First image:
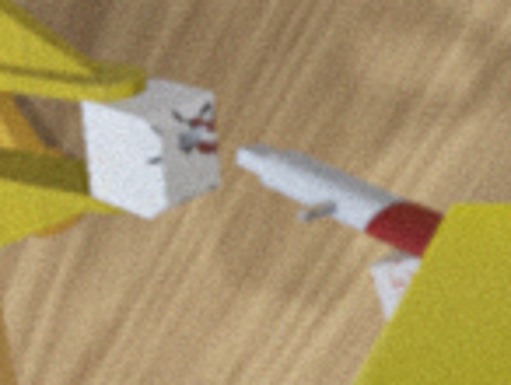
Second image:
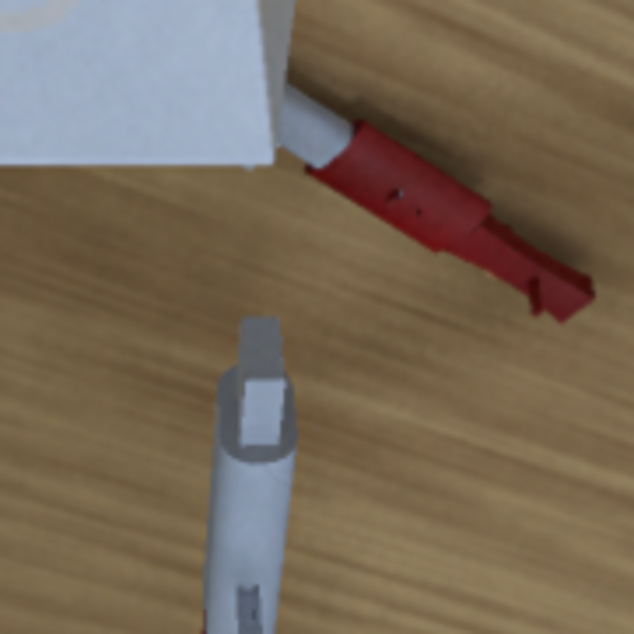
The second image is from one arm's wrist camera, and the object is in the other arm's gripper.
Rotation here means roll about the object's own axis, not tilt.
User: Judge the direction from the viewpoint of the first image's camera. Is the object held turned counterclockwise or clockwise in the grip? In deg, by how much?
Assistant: clockwise, 9°
